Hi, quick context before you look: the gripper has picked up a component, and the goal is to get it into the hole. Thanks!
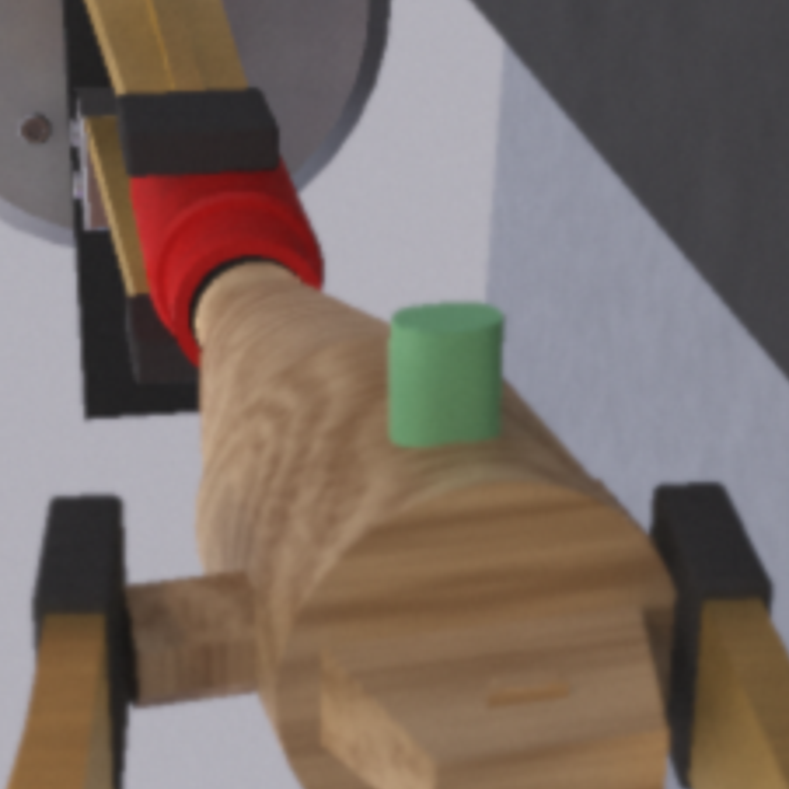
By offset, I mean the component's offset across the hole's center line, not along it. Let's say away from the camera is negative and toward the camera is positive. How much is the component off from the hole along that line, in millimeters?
+2.8 mm
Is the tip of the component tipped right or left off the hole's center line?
Left
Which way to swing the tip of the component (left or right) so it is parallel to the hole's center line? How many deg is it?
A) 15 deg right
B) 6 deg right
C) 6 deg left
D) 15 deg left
B
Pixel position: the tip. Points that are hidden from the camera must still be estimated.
x=253, y=317
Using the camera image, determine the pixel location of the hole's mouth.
x=249, y=313
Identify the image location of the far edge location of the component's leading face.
x=268, y=366
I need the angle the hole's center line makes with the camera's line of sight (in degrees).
22 deg
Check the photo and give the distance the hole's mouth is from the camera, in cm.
20.6 cm
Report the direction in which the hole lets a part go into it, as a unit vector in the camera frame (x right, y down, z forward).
[-0.14, -0.39, 0.91]
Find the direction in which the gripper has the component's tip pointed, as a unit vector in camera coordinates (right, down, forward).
[-0.25, -0.37, 0.89]
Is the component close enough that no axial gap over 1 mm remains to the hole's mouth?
No
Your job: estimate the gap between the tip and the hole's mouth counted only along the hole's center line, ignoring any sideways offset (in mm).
8.1 mm
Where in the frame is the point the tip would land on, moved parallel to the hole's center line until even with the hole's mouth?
x=243, y=287
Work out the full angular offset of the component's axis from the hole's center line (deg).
6 deg
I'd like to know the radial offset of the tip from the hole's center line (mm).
2.8 mm
